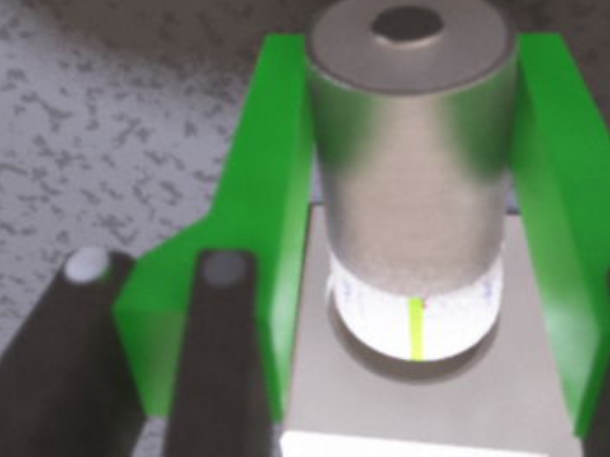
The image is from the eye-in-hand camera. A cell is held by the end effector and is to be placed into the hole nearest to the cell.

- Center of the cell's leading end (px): (415,284)
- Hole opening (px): (411,299)
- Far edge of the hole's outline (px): (414,236)
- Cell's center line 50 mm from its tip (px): (409,87)
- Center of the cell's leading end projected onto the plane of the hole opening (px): (413,317)
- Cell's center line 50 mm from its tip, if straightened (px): (425,102)

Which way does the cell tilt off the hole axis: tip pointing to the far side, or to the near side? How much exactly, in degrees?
Near side, 4 degrees

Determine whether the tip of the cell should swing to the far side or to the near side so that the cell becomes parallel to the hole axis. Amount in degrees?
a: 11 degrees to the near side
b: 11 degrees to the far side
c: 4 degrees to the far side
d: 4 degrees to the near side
c

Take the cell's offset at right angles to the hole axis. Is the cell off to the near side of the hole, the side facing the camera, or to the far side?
near

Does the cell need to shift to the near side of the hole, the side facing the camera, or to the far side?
far

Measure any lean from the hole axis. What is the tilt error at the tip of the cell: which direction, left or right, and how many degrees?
Right, 3°

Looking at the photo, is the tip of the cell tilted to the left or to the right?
To the right.
